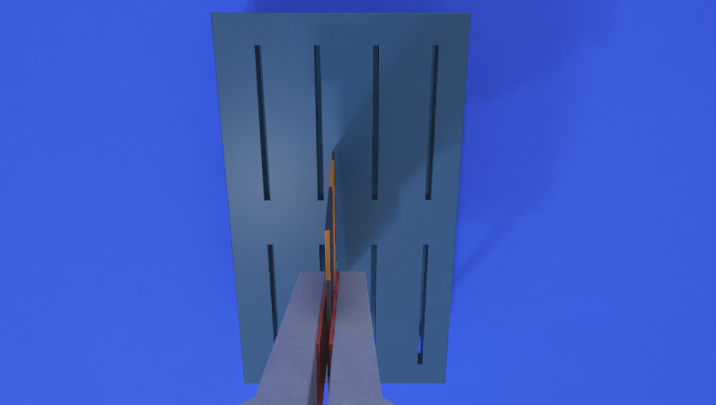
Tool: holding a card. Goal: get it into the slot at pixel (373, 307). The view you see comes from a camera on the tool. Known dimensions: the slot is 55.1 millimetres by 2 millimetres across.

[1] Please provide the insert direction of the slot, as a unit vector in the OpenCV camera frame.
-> [0.00, -0.32, 0.95]
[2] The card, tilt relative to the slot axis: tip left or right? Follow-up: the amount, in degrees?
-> left, 2°
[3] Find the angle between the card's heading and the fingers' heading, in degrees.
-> 3°
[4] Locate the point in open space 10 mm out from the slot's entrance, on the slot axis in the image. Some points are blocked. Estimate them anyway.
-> (374, 321)
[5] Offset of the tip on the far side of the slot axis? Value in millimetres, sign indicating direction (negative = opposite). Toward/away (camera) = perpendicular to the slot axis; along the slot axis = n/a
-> -38
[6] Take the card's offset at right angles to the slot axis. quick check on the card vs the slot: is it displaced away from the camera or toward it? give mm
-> toward the camera, 38 mm
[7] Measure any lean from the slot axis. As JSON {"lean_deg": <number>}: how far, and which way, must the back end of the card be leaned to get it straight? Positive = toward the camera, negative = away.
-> {"lean_deg": -3}
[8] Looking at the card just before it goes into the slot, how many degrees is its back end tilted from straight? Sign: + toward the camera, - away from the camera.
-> +3°
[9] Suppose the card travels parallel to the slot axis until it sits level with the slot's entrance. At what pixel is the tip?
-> (334, 219)
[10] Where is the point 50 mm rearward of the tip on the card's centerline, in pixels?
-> (332, 279)
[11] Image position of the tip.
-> (334, 222)
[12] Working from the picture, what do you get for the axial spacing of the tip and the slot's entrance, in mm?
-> 2 mm
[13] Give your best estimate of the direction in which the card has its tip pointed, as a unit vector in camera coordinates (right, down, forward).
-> [-0.04, -0.28, 0.96]
